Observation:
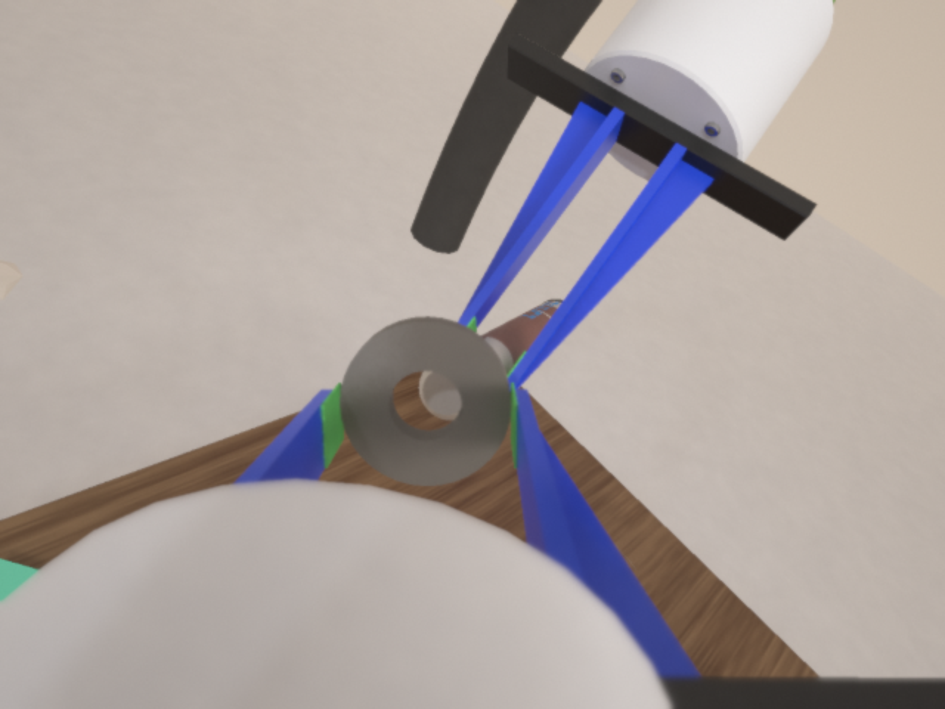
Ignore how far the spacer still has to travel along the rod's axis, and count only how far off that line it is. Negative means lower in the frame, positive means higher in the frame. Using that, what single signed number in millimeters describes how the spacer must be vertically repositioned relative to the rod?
-1.8 mm
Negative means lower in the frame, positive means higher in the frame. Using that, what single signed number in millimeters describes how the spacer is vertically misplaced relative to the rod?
+1.8 mm
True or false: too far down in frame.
False
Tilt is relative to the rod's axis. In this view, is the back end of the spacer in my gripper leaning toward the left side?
No
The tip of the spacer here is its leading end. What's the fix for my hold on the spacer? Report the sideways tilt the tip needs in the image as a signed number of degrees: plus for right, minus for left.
20°
